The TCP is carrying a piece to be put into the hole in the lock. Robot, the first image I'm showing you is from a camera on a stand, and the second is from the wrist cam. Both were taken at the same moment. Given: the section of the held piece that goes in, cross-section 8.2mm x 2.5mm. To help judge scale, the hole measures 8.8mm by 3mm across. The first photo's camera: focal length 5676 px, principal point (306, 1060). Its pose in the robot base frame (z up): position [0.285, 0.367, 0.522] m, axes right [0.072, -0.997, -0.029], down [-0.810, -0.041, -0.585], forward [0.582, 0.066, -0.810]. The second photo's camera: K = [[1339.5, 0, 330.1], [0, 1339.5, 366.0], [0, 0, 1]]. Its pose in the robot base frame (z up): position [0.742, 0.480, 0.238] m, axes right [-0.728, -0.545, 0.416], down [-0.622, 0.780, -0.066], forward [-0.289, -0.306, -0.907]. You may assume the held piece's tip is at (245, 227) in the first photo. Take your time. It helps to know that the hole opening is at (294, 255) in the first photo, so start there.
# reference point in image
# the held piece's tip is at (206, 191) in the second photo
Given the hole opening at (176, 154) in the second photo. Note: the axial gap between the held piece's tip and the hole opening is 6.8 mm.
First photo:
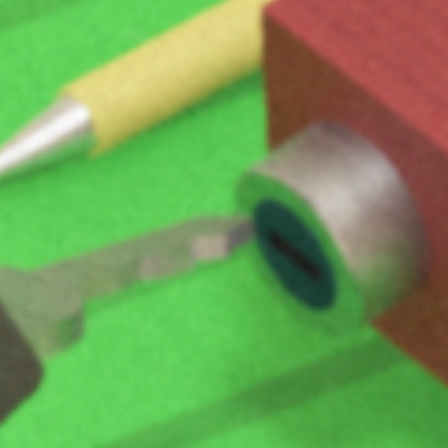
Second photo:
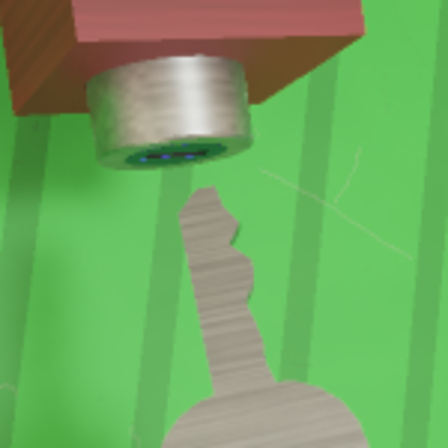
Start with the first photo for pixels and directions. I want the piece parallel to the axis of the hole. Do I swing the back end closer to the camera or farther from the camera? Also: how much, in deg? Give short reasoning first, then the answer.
If it were straight, the piece would be seen about 64° from end-on
It's seen about 53° from end-on
Its back end leans 64 - 53 = 11° closer to the camera, so its tip points farther from the camera
Answer: farther, 11 degrees
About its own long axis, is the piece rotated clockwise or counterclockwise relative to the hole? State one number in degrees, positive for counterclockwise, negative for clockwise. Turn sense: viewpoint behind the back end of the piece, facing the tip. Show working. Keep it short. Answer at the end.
Across its tip, its midline runs from (244, 216) to (246, 237)
Matched to the hole, that would run from (247, 217) to (243, 236)
So it's rolled about 22° counterclockwise
Answer: 22
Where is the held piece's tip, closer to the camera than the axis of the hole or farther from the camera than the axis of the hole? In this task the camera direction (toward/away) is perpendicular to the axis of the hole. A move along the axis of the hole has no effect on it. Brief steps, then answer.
The first photo: tip at (245, 227), hole at (294, 255)
The second photo: tip at (206, 191), hole at (176, 154)
Let g be the gap along the axis, d the offset away from the first photo's camera, and s the offset downward in the first photo
s ≈ -5.5 mm
In the first photo it looks 2.8 mm out along the axis: 0.9 g + 0.44 d = 2.8
In the second photo it looks 3.2 mm across the axis (right is positive): -0.83 d + 0.55 s = 3.2
Solving: g = 6.8 mm, d = -7.5 mm
Answer: closer
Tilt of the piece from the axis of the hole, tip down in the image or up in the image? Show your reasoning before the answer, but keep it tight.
Tip at (245, 227)
30 mm back along its center line: (29, 296)
If it were straight, that would be at (34, 366)
The difference has a component of 60.3 px up in the image
At about 9.49 px/mm, that's 60.3 / 9.49 = 6.4 mm
Its back end leans asin(6.4 / 30) = 12° that way, so its tip points down in the image
Answer: down
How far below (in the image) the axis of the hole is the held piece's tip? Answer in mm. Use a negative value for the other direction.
-5.5
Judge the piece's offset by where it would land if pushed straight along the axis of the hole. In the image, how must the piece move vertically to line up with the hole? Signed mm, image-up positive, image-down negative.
-5.5 mm
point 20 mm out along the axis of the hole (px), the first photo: (157, 346)
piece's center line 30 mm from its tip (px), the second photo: (251, 409)
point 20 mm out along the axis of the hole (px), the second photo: (196, 299)
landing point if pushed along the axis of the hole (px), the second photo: (198, 139)
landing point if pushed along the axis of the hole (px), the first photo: (292, 196)
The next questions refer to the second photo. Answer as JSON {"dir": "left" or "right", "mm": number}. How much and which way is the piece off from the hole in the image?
{"dir": "right", "mm": 3.2}
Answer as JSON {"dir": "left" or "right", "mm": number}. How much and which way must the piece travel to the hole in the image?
{"dir": "left", "mm": 3.2}
